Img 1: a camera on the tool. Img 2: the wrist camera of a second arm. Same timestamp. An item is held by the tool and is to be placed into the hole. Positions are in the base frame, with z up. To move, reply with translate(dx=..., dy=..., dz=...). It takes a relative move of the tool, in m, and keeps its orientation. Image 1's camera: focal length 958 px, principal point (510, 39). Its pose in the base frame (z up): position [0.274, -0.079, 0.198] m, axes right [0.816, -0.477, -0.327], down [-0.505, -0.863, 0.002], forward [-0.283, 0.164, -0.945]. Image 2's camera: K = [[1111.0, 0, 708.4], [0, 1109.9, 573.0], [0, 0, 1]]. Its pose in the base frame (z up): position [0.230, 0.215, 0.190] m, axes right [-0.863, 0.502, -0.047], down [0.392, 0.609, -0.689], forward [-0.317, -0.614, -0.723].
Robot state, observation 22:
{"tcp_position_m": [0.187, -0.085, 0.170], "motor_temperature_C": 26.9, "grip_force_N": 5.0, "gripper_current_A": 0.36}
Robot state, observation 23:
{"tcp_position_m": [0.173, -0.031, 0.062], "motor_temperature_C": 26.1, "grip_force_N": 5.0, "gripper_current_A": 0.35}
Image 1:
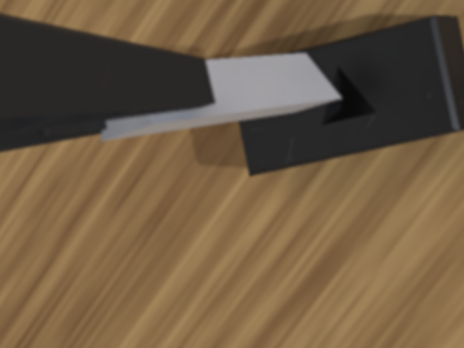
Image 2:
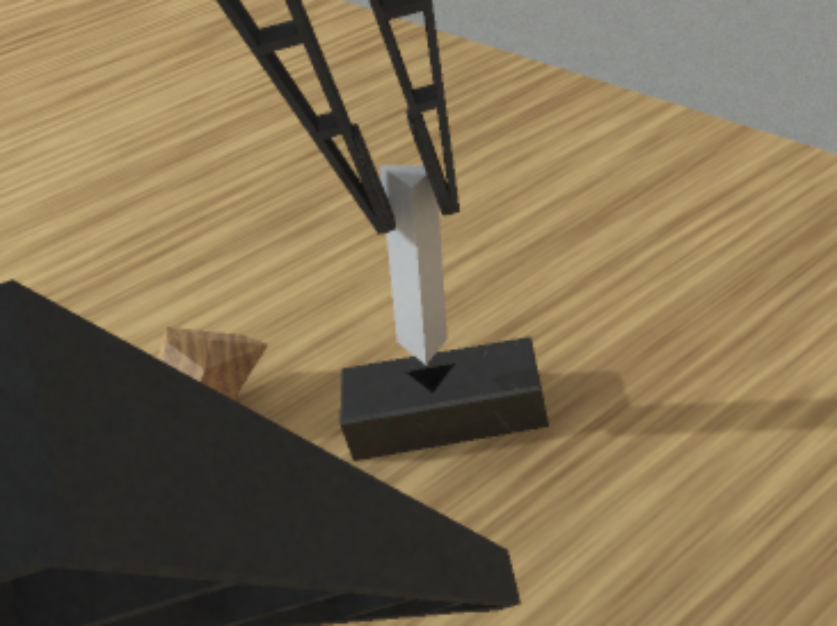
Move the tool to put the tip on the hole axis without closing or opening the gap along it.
translate(dx=-0.001, dy=-0.004, dz=0.000)

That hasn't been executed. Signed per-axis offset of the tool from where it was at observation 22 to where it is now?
[-0.014, 0.054, -0.108]

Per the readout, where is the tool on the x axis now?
0.173
